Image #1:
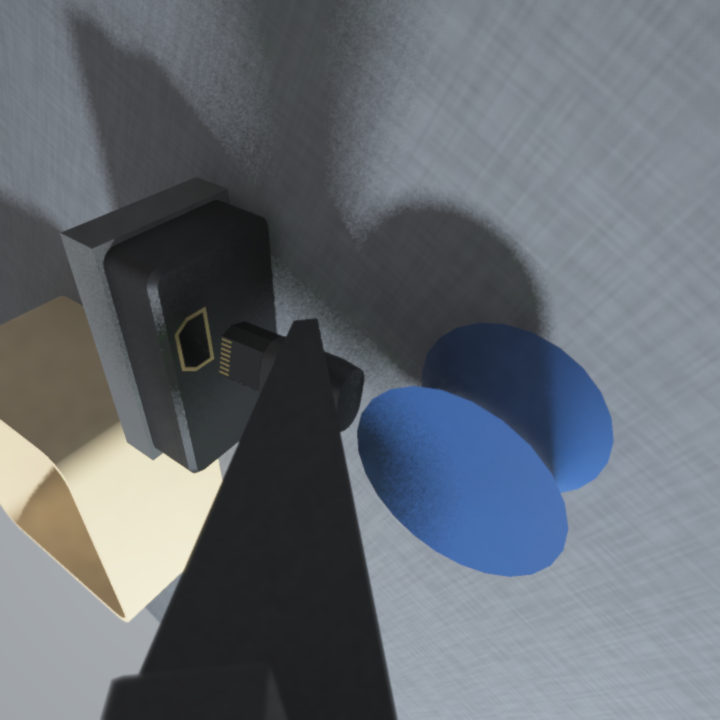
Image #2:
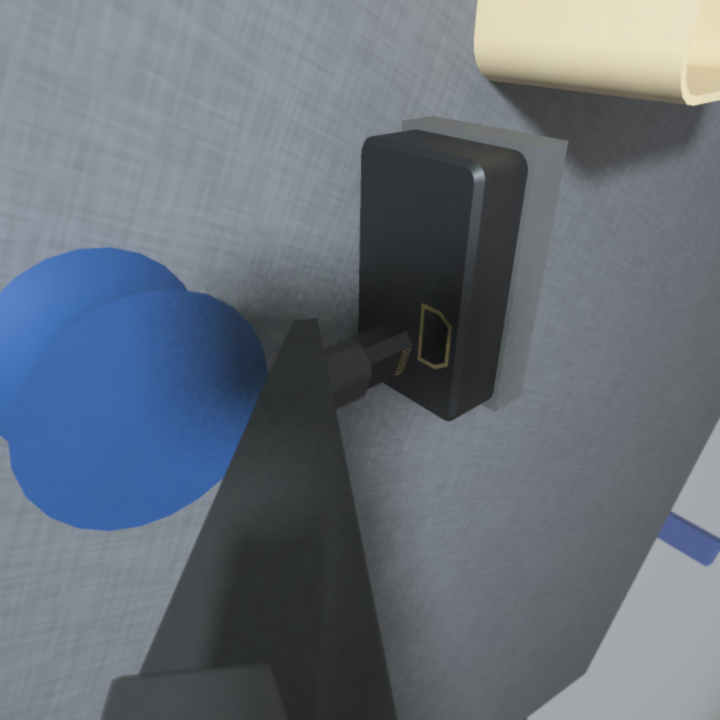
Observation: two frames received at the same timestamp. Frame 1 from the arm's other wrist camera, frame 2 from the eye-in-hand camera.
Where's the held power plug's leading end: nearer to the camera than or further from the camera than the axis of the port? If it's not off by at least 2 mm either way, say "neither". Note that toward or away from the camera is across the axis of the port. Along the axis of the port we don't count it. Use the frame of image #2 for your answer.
Further
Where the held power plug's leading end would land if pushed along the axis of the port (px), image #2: [425, 336]
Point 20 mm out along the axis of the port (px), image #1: [242, 369]
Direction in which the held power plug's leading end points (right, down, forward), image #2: [0.79, -0.35, 0.51]

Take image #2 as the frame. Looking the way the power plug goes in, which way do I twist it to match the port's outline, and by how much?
Counterclockwise, 18.4°
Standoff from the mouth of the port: 12 mm
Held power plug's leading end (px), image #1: [230, 350]
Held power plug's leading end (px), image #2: [398, 348]

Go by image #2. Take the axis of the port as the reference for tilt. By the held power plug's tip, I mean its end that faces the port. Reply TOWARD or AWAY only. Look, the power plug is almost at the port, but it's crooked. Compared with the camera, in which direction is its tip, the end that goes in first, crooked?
TOWARD

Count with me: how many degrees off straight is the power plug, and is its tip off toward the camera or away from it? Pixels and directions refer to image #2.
4.2 degrees, toward the camera.
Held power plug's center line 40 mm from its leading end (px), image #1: [343, 397]
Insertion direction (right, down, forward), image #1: [-0.81, -0.39, 0.44]
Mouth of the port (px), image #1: [194, 343]
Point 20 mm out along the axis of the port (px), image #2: [386, 360]
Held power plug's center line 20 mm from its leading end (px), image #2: [345, 372]
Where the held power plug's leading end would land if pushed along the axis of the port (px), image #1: [203, 336]
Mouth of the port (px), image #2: [434, 339]

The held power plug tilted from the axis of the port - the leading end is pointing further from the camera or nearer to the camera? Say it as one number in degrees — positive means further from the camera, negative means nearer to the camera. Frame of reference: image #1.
0.1

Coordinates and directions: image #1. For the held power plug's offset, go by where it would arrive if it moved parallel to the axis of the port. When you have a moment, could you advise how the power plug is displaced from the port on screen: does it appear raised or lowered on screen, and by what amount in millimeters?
Raised, 3 mm

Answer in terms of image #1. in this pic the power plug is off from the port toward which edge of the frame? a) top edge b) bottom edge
a
